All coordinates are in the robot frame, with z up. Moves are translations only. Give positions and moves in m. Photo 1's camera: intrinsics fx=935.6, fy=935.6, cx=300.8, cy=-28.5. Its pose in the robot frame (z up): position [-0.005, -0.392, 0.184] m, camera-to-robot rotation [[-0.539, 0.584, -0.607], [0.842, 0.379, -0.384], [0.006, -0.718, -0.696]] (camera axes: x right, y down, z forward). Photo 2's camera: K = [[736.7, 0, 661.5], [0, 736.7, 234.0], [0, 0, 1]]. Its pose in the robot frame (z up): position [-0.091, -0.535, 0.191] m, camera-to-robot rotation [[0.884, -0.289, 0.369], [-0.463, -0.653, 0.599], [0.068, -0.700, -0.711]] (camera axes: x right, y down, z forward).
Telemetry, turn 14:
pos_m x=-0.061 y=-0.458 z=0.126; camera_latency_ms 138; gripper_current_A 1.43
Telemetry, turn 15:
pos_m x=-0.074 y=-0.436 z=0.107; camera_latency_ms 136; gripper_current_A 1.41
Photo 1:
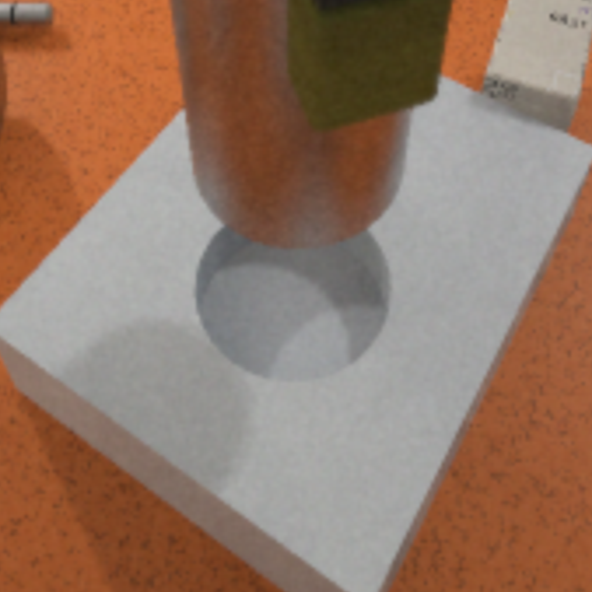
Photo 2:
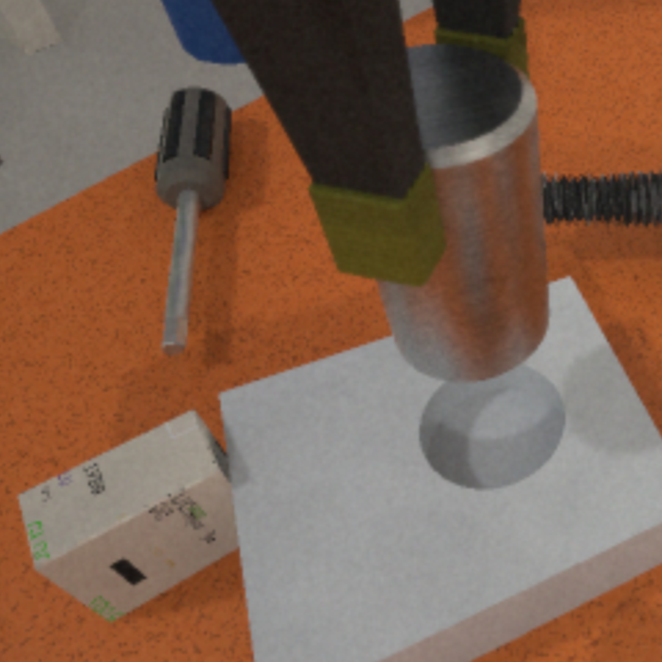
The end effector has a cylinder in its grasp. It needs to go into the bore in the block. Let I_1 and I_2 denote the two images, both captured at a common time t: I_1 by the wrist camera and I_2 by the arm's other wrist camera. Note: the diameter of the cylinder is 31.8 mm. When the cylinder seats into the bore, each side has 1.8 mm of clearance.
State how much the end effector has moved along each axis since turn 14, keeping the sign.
x=-0.013 y=0.022 z=-0.019
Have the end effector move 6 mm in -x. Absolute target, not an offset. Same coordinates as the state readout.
x=-0.080 y=-0.436 z=0.107
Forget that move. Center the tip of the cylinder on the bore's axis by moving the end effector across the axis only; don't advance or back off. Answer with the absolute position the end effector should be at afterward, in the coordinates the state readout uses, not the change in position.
x=-0.074 y=-0.437 z=0.107
